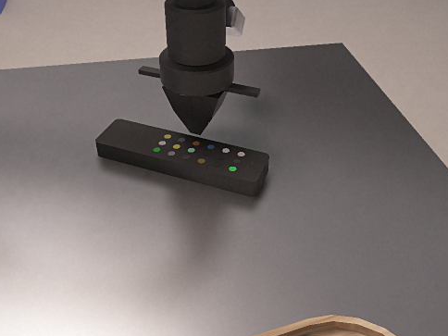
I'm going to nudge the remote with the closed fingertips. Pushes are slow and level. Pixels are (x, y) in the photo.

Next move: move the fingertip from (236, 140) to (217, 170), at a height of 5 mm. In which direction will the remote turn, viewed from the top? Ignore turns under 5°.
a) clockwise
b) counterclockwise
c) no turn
a
